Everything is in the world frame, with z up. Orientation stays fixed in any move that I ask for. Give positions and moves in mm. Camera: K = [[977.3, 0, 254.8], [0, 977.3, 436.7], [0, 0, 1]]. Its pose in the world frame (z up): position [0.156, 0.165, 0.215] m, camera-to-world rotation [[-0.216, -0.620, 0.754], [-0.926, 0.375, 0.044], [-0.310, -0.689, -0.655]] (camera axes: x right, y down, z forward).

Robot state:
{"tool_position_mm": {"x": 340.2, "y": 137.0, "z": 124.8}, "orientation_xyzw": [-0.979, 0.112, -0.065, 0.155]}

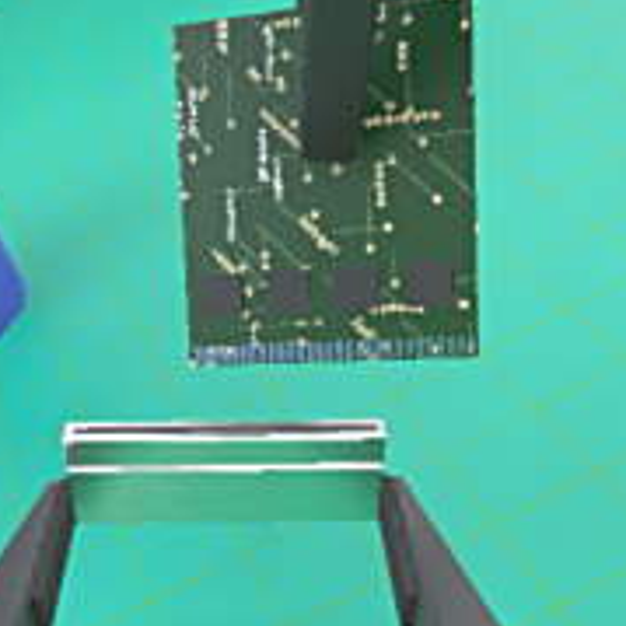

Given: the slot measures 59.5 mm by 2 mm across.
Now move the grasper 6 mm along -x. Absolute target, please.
{"x": 334.2, "y": 137.0, "z": 124.8}
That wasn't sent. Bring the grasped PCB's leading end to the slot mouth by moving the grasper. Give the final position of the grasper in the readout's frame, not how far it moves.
{"x": 332.4, "y": 160.9, "z": 125.2}
